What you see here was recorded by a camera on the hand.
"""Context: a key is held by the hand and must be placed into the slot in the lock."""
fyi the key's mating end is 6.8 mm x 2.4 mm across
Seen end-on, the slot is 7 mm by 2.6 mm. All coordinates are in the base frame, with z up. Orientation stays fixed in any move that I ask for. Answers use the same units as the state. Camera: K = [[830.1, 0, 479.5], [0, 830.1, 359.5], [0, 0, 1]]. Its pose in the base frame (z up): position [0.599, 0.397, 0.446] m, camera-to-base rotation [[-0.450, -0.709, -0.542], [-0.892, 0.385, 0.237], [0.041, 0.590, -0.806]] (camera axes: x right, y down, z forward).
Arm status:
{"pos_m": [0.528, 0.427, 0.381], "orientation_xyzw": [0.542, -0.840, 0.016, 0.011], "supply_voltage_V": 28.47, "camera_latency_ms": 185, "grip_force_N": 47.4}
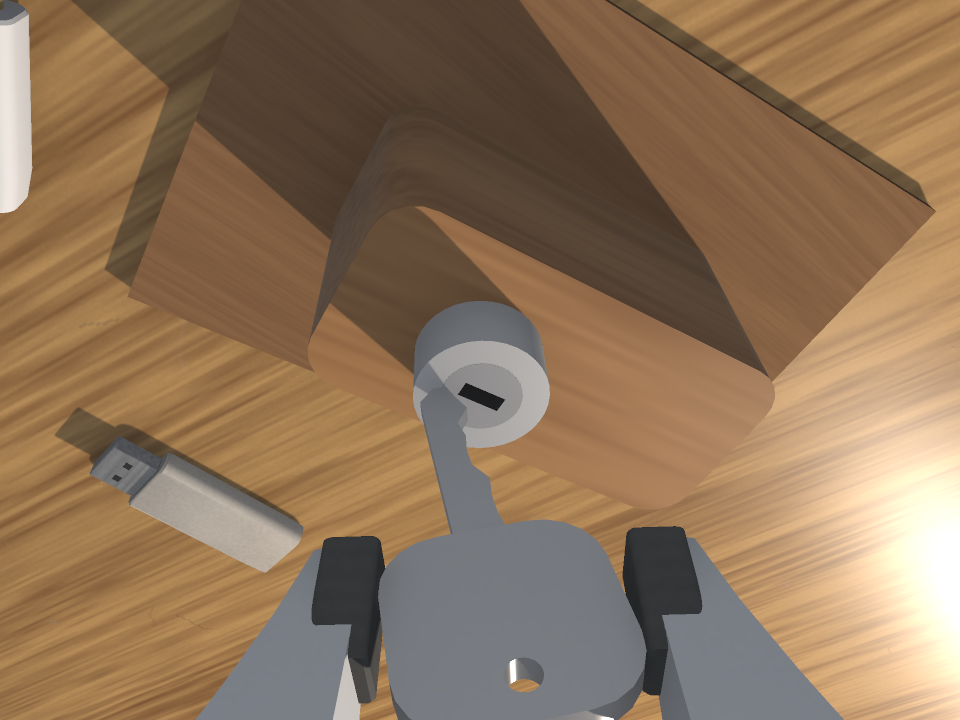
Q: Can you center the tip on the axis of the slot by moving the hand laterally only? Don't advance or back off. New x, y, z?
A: [0.524, 0.422, 0.381]

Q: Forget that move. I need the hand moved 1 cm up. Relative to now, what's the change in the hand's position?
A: [0.000, 0.000, 0.010]
